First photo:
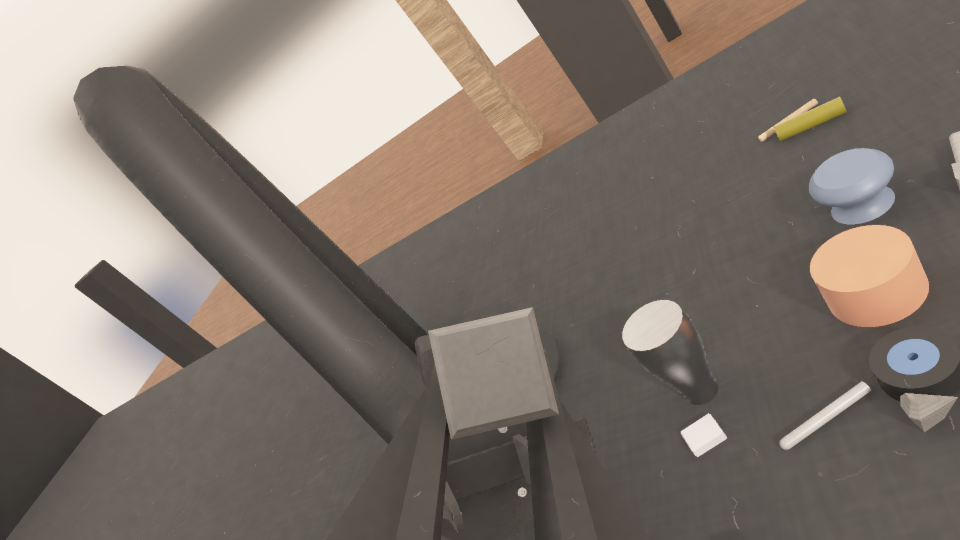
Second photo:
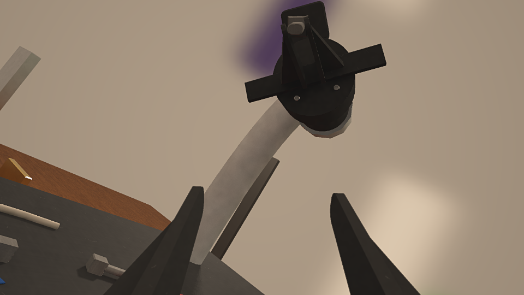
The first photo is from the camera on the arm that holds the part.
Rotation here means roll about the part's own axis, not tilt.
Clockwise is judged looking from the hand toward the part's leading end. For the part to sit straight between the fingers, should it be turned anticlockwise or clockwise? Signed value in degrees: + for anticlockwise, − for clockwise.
-16
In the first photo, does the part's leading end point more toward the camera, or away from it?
away
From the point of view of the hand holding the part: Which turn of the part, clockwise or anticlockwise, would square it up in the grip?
clockwise
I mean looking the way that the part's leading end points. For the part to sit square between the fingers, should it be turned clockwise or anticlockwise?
clockwise
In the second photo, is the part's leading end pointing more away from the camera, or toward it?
toward
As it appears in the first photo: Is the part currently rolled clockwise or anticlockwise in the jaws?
anticlockwise
